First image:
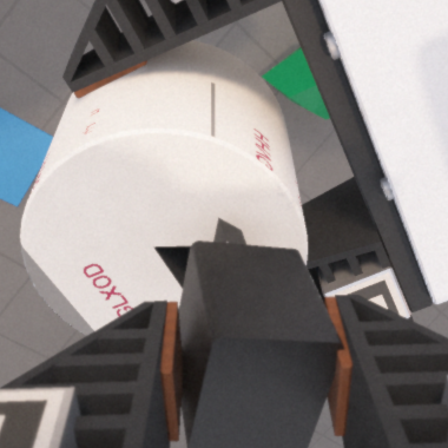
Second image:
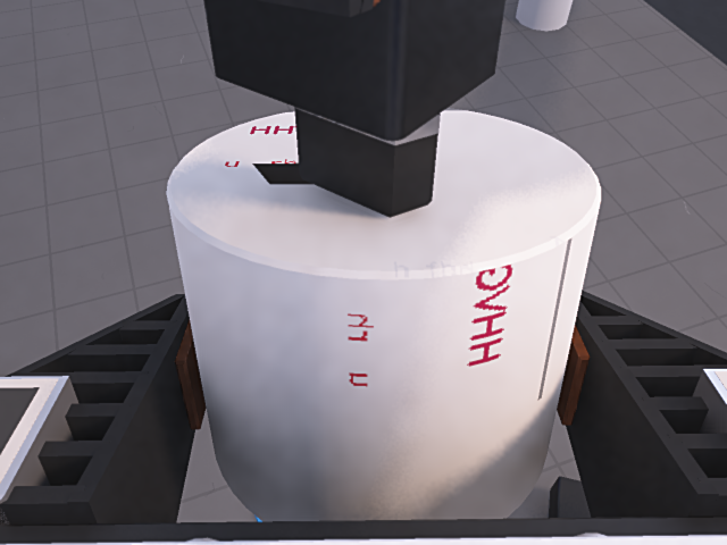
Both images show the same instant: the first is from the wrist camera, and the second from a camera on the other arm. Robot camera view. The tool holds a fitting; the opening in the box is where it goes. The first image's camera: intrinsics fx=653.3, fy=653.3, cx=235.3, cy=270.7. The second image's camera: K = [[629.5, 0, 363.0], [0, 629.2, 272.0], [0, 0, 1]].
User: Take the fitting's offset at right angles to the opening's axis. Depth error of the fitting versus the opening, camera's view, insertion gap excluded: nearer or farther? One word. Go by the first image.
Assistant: nearer

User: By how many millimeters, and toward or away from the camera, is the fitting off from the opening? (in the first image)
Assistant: 6 mm toward the camera.

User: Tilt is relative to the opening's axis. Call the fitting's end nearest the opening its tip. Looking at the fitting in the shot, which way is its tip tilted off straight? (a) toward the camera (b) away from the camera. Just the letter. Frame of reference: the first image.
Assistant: b

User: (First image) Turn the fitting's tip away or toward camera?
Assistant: toward
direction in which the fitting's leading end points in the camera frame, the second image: [0.00, 0.75, 0.66]
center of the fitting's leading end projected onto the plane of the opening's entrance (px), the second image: (356, 197)

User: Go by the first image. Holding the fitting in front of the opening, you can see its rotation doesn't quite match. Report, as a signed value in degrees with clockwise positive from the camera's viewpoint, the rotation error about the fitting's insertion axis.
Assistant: +37 degrees

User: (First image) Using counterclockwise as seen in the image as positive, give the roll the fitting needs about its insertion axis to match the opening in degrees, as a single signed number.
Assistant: 37
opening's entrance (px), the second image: (330, 173)
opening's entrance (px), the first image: (194, 278)
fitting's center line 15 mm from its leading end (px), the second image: (356, 62)
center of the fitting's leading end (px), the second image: (356, 189)
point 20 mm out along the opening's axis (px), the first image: (192, 352)
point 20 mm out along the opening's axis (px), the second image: (324, 1)

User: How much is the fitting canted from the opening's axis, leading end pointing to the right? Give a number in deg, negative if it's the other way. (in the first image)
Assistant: -8
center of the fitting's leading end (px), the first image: (221, 256)

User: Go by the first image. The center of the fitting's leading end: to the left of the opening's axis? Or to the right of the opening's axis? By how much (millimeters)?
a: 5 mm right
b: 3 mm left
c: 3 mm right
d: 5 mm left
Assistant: a
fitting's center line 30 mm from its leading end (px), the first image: (252, 363)
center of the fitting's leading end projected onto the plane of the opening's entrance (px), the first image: (221, 253)

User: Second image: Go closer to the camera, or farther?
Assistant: Farther.

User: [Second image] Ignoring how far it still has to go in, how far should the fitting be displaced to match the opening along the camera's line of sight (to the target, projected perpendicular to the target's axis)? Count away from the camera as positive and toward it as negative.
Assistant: +8 mm
